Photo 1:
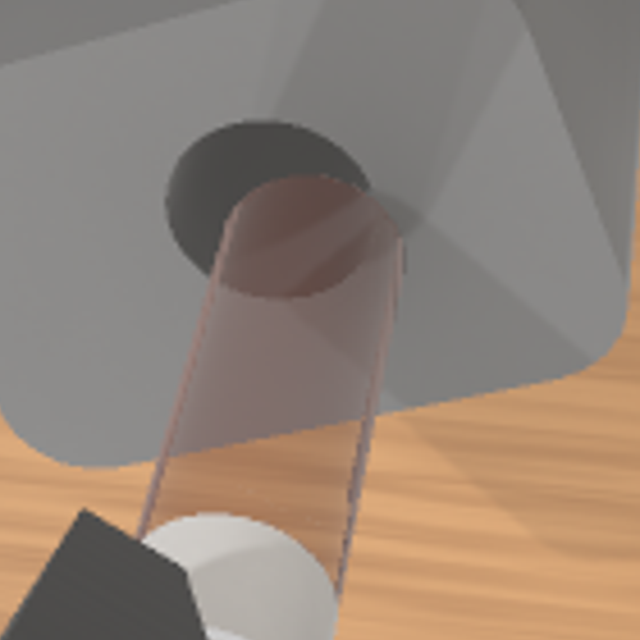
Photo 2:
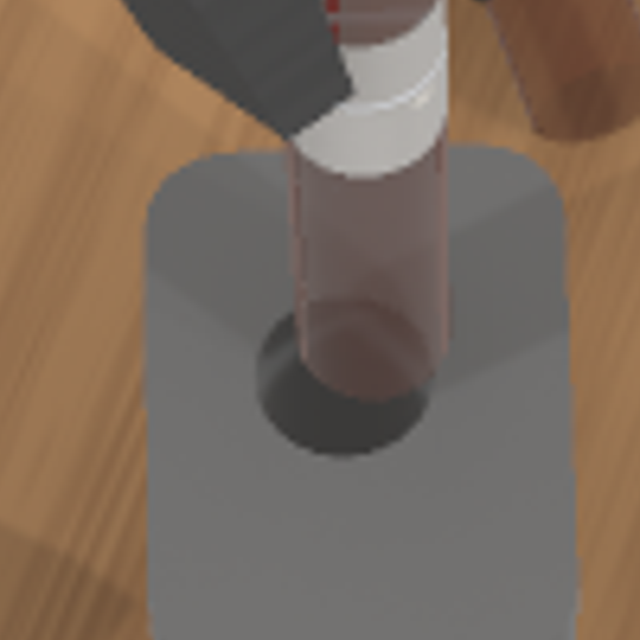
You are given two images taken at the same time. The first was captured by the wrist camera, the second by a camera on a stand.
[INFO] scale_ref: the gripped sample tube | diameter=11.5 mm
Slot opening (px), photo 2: [344, 375]
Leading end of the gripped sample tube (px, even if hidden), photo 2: [373, 337]
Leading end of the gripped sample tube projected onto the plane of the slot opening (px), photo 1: [317, 231]
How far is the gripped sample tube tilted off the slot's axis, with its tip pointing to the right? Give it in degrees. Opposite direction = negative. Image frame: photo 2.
0
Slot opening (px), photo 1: [270, 211]
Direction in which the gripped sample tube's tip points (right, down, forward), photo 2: [0.06, 0.40, 0.91]
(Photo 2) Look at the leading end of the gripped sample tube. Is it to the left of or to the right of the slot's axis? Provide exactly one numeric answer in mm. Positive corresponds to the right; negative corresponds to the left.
+2.3
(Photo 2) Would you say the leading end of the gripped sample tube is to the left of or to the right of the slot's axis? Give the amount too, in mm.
Right, 2.3 mm
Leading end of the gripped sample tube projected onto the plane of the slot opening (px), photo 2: [373, 346]
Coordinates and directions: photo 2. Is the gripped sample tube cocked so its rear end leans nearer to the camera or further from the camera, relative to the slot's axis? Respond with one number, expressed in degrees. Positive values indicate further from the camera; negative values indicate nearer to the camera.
0
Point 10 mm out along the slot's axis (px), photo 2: [341, 313]
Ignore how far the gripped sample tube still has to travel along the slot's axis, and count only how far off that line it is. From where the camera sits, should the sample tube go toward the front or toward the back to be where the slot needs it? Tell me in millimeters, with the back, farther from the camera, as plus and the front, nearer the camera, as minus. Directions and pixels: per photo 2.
-2.3 mm
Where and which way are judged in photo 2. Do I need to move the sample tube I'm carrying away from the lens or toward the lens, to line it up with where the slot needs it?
I need to move it toward the lens.
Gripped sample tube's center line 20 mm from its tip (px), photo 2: [368, 207]
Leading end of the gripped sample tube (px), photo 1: [314, 244]
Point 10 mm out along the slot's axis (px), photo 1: [246, 298]
